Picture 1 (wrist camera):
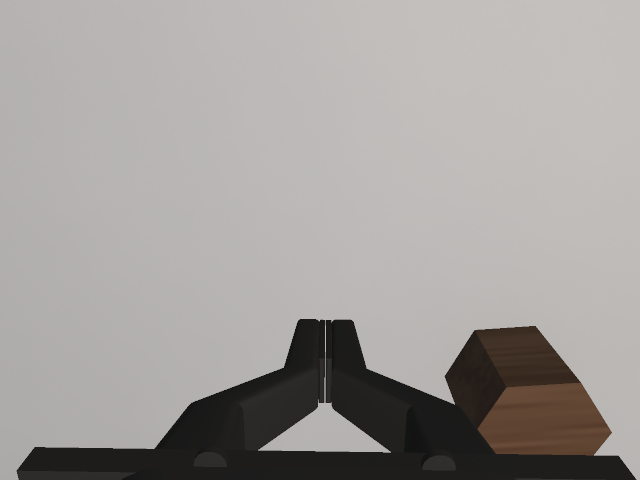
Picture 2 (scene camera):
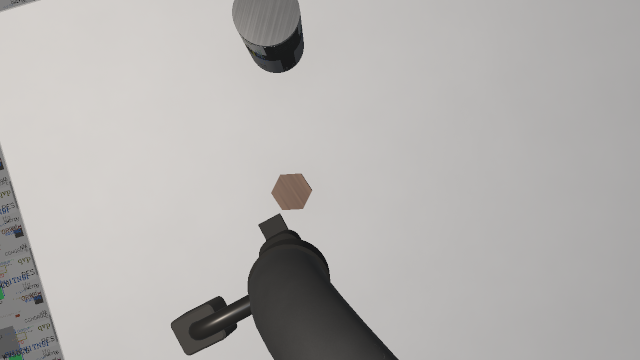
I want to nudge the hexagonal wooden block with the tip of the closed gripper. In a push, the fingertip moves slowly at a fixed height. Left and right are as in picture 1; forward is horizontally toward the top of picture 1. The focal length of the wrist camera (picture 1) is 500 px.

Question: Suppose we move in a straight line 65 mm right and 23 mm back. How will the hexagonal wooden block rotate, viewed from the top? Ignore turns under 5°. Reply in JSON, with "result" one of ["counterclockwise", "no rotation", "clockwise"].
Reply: {"result": "clockwise"}

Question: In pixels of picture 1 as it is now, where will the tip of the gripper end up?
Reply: (555, 413)

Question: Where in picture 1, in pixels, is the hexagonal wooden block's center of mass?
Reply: (519, 401)

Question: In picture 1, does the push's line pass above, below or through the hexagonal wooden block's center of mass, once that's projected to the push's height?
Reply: Above it

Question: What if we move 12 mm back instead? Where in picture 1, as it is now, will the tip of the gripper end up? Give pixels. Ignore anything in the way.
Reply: (325, 376)

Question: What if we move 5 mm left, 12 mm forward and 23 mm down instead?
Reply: (310, 264)

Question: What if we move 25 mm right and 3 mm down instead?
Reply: (417, 333)
